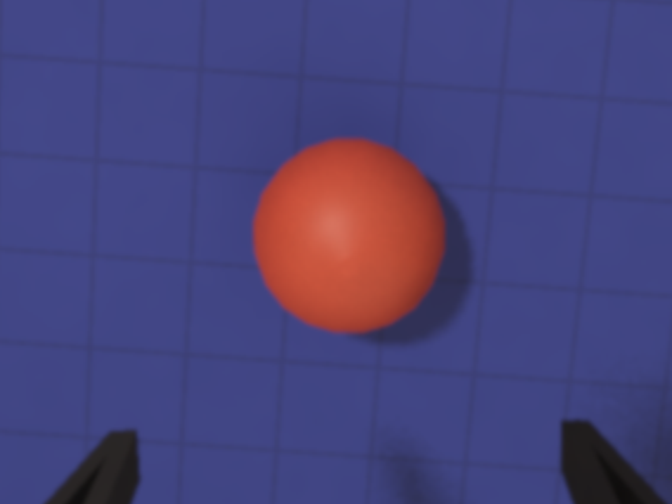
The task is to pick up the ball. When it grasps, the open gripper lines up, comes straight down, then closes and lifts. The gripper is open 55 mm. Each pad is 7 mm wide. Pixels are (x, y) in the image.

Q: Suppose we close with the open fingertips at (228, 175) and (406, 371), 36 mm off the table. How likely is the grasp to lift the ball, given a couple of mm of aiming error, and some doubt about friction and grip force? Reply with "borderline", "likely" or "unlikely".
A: unlikely
